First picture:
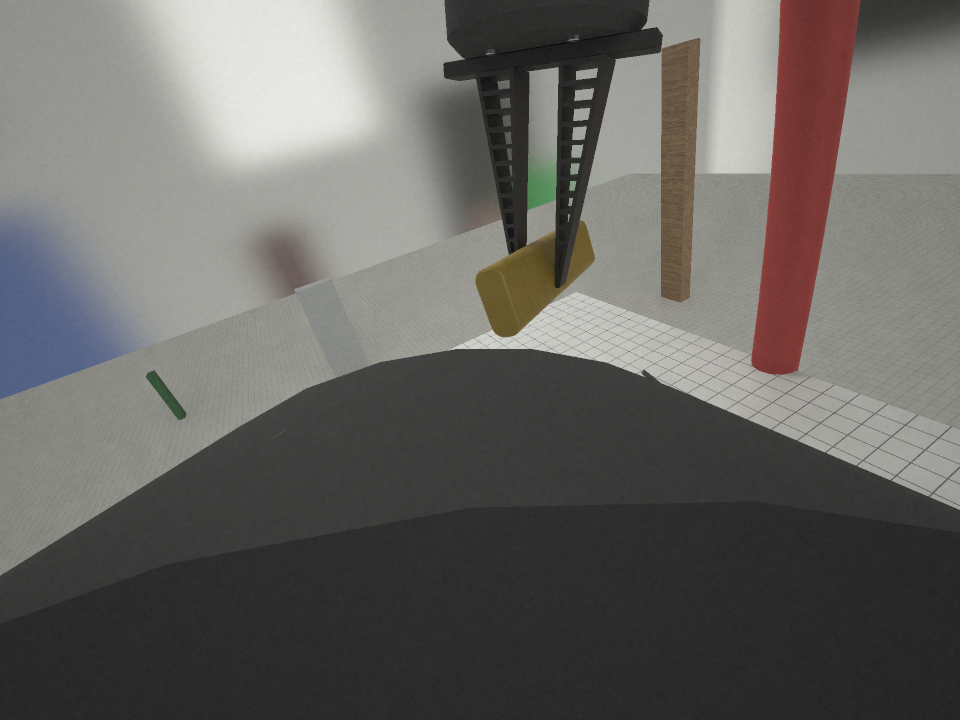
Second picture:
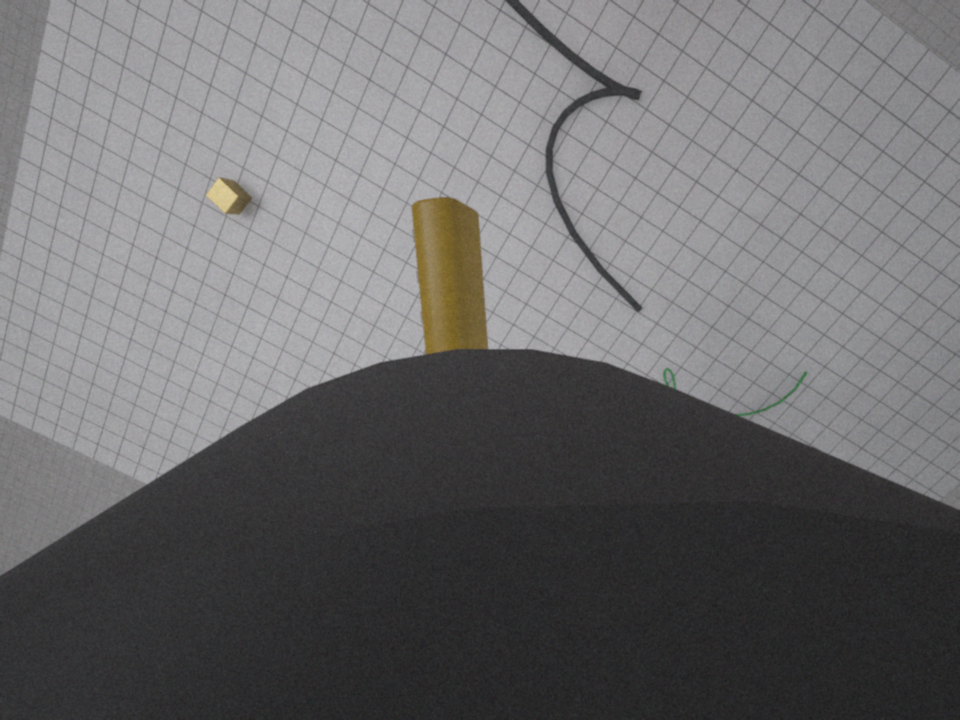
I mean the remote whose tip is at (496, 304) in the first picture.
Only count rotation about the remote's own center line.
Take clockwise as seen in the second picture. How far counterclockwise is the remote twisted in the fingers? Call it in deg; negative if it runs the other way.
-20
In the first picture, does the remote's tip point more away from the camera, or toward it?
Toward
